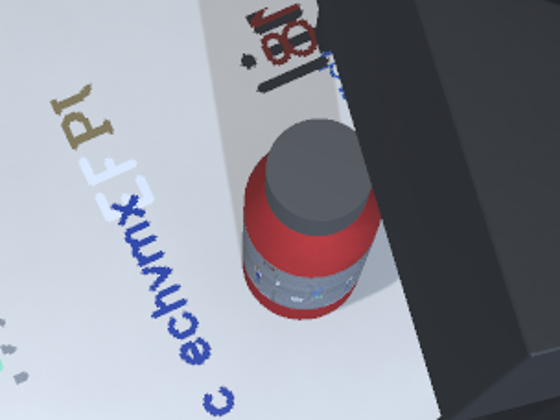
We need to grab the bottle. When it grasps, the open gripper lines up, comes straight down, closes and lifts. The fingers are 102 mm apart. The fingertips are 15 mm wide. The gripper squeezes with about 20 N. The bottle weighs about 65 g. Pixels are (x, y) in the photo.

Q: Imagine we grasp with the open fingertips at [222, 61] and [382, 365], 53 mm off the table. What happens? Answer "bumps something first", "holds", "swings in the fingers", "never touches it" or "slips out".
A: holds
